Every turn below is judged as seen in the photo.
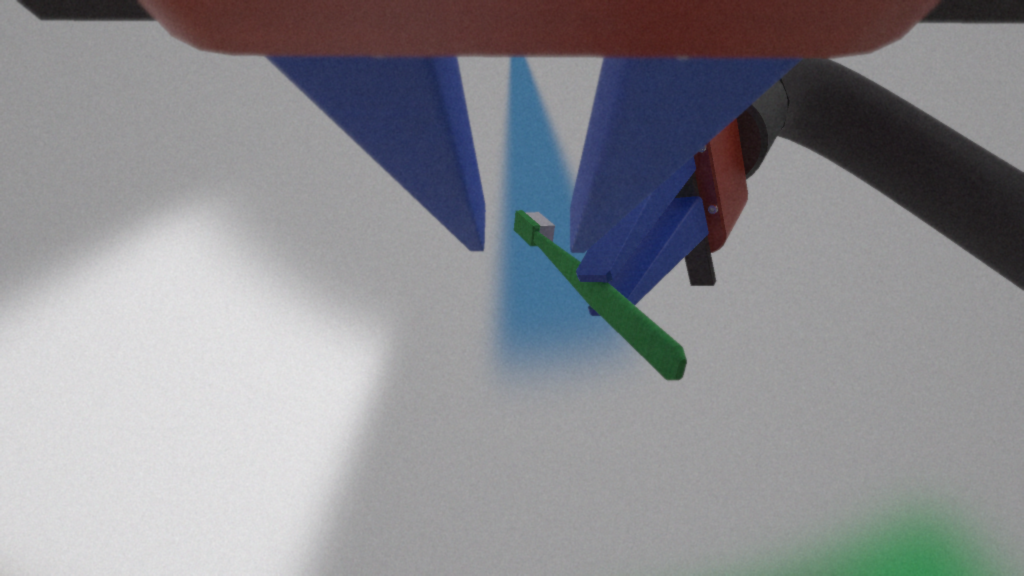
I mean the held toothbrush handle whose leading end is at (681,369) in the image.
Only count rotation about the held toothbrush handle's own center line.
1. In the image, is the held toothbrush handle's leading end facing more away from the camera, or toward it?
Toward
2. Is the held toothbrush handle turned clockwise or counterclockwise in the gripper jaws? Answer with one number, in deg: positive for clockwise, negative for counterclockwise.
+24
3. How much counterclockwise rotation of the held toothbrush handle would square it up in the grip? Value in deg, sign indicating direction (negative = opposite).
+24
